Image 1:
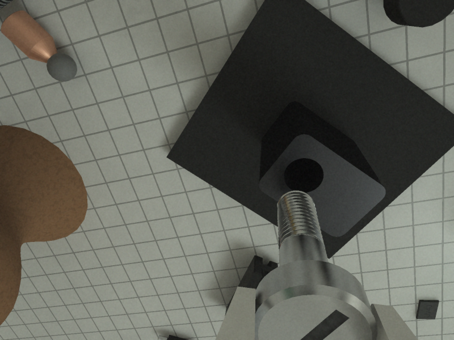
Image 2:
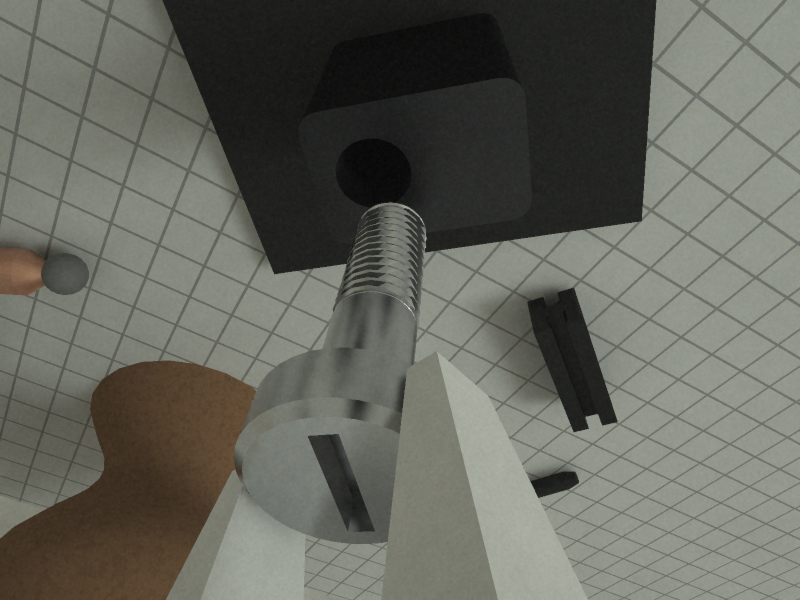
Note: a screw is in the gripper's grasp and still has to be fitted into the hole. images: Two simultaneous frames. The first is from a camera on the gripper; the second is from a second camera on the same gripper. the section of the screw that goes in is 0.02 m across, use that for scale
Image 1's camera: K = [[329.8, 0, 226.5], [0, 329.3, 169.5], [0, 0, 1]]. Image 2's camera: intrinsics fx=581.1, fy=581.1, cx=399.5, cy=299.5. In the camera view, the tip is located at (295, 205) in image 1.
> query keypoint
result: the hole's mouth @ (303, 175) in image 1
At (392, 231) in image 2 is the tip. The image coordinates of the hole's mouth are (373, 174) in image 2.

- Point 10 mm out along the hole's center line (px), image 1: (305, 184)
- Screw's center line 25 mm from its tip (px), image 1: (299, 231)
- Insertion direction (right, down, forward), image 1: [0.11, -0.43, 0.89]
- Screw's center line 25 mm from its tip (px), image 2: (382, 282)
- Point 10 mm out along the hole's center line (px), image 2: (370, 191)
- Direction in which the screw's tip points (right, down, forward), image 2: [0.08, -0.60, 0.80]
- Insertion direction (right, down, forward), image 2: [0.04, -0.62, 0.78]
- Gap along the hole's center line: 11.6 mm
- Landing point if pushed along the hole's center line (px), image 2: (394, 211)
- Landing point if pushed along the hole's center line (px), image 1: (294, 194)

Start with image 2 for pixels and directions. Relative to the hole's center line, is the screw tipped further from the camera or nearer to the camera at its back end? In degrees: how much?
1° nearer

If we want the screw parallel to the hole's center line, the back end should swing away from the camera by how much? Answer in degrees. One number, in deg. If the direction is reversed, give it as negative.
+1

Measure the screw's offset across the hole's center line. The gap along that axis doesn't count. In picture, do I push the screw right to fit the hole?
No

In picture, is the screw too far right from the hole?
Yes

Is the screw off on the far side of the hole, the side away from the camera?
Yes

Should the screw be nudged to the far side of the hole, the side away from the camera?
No

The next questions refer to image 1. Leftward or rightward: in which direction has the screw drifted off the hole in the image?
Leftward

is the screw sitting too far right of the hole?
no

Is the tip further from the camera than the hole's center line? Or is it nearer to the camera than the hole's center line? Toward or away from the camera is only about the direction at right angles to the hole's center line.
Further
